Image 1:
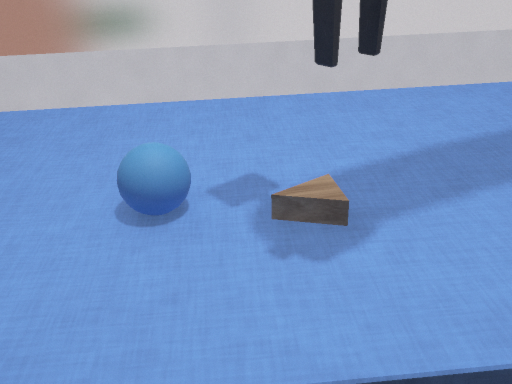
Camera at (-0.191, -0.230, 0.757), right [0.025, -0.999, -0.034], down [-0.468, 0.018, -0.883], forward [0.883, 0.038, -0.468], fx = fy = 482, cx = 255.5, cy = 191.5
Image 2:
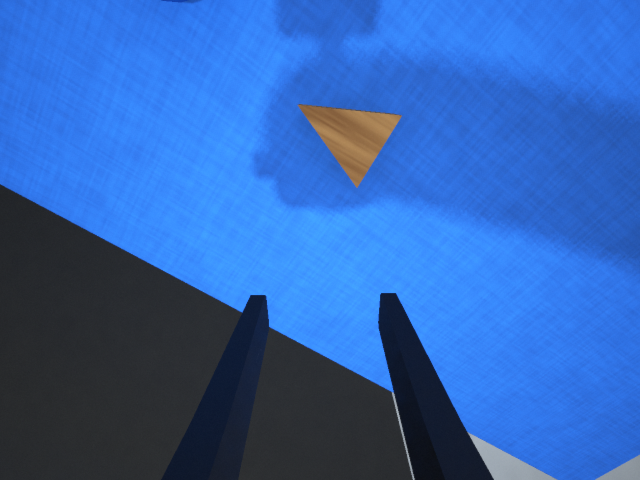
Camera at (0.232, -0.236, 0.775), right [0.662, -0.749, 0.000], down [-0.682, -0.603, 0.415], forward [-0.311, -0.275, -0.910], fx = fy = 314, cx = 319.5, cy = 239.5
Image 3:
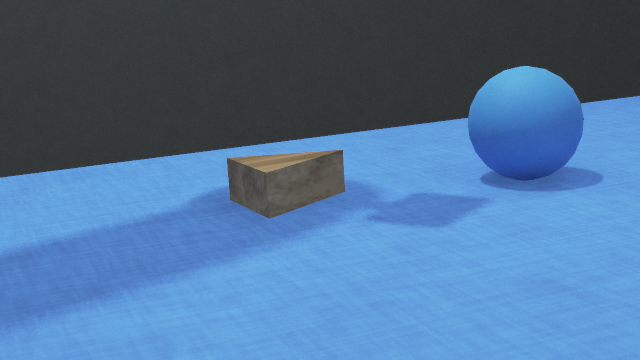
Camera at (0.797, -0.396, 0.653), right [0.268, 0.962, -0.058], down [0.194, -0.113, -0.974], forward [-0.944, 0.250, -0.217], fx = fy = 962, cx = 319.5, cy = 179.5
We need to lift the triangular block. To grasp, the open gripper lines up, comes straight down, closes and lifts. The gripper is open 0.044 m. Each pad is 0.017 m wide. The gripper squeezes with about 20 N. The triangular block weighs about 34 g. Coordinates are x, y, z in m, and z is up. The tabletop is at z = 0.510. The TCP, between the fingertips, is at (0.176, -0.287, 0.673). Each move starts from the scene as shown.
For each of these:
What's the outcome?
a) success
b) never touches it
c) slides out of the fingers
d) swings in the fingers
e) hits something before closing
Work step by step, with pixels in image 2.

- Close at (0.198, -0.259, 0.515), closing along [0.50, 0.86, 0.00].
Open fingertips: (304, 125) and (322, 178)
Their height above the table: 0.005 m
Way in: a finger hits the triangular block at (312, 124).
Answer: e

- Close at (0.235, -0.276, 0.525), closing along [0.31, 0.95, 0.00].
Open fingertips: (348, 104) and (375, 157)
Their height above the table: 0.015 m
Way in: a finger hits the triangular block at (340, 109).
Answer: e

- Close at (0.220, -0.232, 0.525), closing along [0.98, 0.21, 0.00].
Open fingertips: (291, 134) and (320, 77)
Their height above the table: 0.015 m
Way in: clear.
The fingers overlap it by 0.013 m from their tips.
Width at the pads: 0.011 m
Once gripped, the pads press on it about 25° from head-on.
Weight: about 34 g
Center of mass: (350, 135), 0.038 m horizontally from the middle of where it's gripped
The pads can hold that.
Answer: a

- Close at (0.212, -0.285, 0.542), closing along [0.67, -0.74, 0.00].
Open fingertips: (322, 168) and (382, 167)
Their height above the table: 0.032 m
Way in: clear.
Between the pads: nothing. They close 0.005 m short of it.
Answer: b
